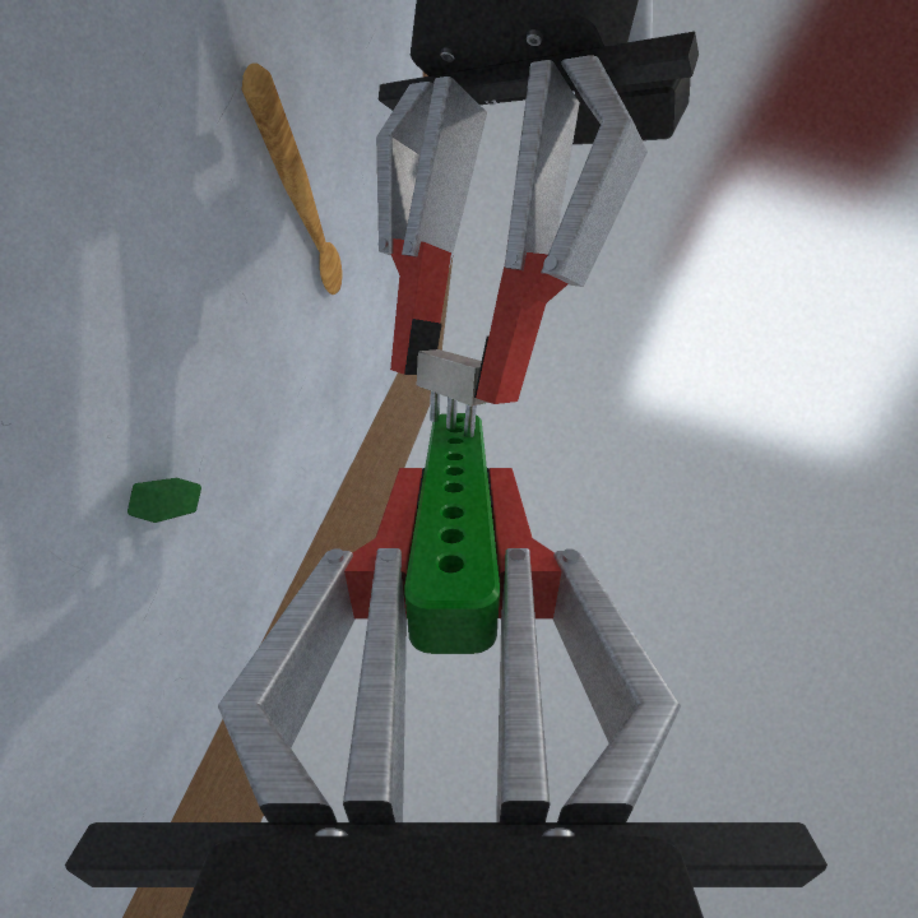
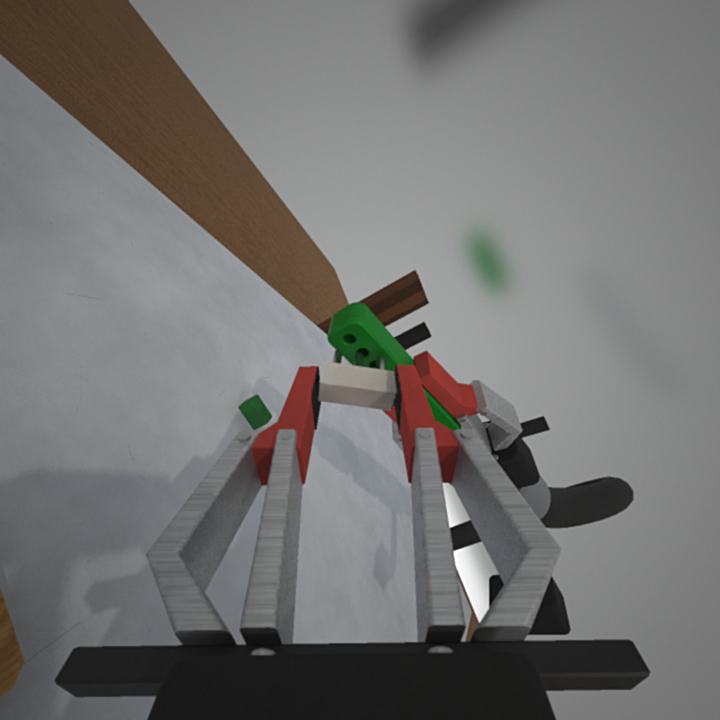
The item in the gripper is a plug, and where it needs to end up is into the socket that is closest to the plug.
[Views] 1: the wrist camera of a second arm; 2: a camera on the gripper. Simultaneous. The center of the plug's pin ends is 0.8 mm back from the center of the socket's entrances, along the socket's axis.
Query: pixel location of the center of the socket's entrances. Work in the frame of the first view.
[455, 429]
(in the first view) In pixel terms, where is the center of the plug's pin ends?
[450, 427]
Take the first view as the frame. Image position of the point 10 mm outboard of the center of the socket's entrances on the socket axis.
[455, 409]
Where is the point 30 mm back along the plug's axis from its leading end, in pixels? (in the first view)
[455, 363]
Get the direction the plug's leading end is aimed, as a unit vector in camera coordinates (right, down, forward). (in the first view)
[-0.07, 0.90, 0.42]
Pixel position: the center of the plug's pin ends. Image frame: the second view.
[359, 355]
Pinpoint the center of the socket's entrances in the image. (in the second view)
[362, 353]
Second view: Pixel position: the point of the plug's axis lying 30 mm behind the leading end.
[356, 393]
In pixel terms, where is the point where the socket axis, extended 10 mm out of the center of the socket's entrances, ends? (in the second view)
[361, 365]
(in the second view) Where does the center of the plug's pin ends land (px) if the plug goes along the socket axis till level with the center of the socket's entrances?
[359, 355]
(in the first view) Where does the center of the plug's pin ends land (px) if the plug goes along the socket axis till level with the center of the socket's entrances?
[451, 428]
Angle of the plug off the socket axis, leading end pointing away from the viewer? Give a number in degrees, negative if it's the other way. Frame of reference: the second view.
5
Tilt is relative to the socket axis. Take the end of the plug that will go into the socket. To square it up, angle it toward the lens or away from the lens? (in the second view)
Toward the lens
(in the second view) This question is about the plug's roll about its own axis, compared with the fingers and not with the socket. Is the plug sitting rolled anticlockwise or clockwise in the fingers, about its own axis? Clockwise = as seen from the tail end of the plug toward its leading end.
clockwise
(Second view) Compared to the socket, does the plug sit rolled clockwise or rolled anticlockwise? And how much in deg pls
anticlockwise, 44 degrees
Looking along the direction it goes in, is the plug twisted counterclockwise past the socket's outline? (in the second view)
Yes.
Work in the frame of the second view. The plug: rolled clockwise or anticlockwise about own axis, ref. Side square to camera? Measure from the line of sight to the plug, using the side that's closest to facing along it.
clockwise
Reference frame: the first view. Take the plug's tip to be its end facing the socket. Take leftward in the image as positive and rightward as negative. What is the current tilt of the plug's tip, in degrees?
4°
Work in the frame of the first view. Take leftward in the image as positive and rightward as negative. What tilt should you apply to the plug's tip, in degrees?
-4°
